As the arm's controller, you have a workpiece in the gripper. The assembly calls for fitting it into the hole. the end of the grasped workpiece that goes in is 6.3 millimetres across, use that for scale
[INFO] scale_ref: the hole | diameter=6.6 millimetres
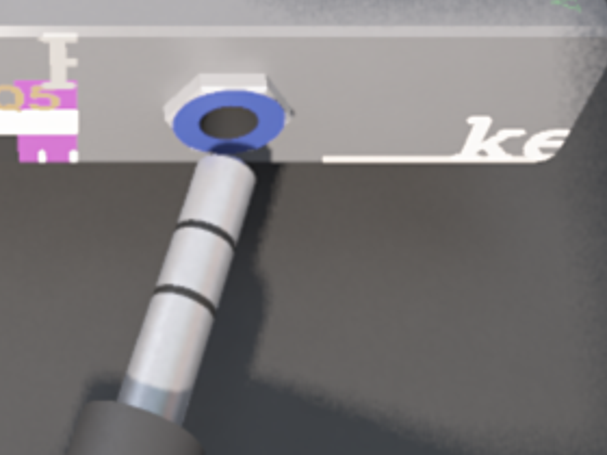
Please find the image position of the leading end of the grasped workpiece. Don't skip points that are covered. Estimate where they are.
(228, 166)
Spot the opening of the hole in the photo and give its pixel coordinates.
(228, 122)
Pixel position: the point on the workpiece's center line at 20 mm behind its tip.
(174, 333)
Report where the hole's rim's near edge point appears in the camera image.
(226, 105)
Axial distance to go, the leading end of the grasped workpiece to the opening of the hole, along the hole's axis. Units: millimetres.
3.5 mm
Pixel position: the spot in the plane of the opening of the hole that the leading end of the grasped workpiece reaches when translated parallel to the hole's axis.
(225, 139)
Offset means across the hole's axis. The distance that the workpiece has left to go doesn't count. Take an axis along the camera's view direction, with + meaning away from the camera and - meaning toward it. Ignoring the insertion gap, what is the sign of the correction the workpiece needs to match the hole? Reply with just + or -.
-
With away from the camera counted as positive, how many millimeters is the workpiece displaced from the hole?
3.1 mm
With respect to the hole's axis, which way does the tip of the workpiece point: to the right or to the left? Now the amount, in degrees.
Right, 20.2°
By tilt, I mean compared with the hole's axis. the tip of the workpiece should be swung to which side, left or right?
left
